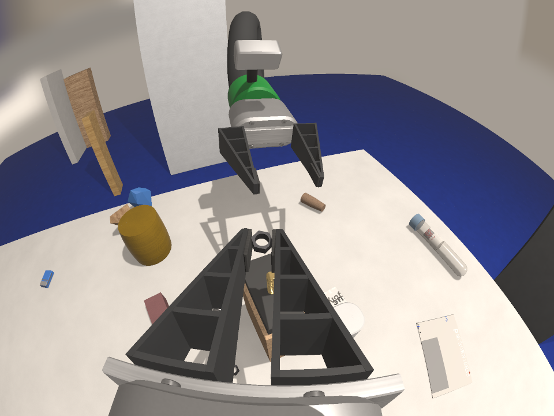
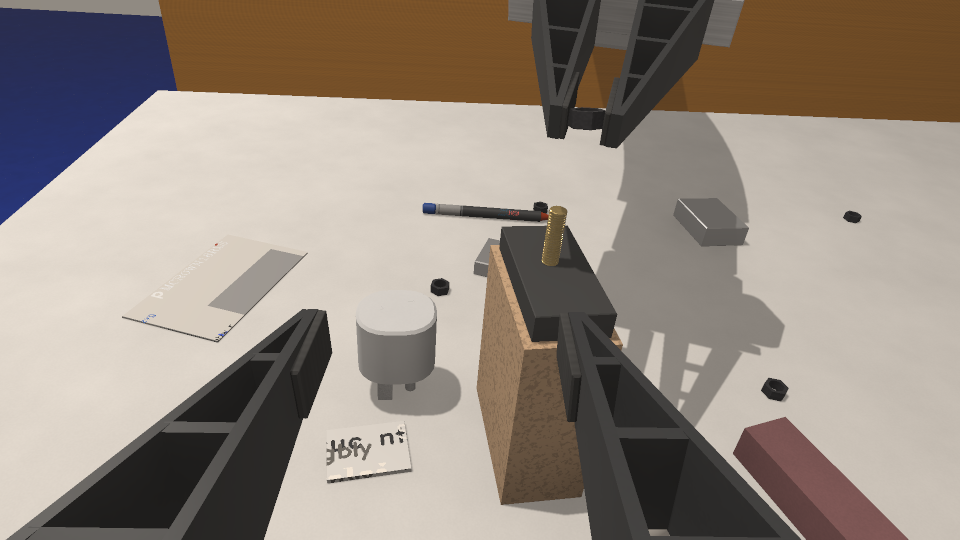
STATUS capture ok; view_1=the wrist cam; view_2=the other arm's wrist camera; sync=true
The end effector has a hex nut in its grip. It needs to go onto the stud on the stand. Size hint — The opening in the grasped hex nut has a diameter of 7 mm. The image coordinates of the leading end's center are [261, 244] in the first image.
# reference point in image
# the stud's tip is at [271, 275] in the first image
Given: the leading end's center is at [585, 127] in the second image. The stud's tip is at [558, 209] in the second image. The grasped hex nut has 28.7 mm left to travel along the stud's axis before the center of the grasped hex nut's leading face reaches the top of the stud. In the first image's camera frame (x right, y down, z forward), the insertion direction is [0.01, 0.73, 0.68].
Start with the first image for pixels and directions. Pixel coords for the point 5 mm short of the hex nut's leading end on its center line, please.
[262, 239]
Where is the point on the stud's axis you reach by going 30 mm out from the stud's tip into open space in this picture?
[269, 244]
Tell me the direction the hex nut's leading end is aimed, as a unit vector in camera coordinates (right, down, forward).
[-0.10, 0.60, 0.79]
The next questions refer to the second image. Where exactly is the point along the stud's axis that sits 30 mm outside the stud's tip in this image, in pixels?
[573, 119]
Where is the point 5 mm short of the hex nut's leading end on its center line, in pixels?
[587, 110]
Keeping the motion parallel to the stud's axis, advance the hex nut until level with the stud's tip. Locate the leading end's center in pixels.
[570, 213]
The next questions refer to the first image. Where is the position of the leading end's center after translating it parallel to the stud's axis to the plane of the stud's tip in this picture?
[264, 273]
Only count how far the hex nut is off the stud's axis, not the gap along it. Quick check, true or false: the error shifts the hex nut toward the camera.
False
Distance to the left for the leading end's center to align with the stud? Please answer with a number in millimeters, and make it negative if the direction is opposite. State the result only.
-3.9
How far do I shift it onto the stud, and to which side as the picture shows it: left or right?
3.9 mm to the right
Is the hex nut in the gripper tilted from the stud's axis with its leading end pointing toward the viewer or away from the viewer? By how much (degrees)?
away, 11°
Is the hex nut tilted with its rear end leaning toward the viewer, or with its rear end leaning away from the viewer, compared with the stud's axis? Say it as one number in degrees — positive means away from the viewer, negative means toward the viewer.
-11
